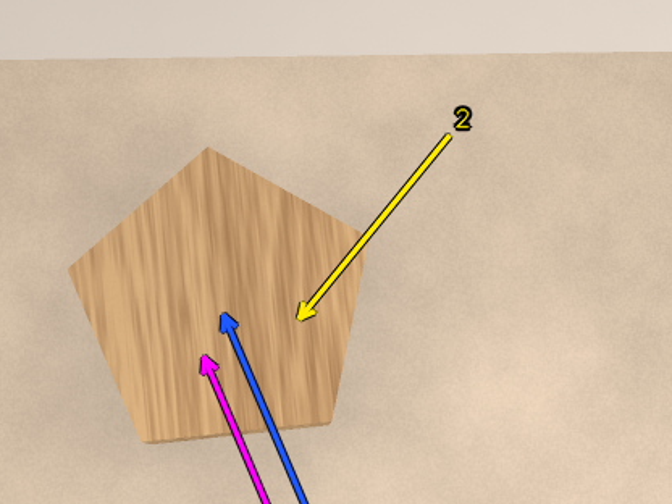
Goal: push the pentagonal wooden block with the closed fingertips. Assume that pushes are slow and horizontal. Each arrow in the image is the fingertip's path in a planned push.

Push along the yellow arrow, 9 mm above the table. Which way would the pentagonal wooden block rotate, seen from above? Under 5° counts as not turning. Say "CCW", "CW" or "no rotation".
CW
